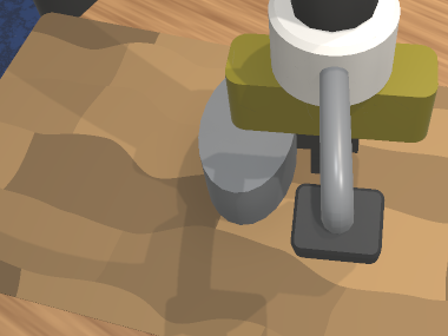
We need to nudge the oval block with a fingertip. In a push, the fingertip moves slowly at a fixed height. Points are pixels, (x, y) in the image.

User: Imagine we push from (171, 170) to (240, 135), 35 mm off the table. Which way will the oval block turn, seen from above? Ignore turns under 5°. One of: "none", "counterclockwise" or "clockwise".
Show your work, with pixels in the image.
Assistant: In the image, it goes mostly right.
The center of mass is at (250, 142). Projected to the push's height, it's at (248, 131).
The push's line passes through the center of mass.
Pushing right, through the center of mass, slides it with almost no turn.
Answer: none
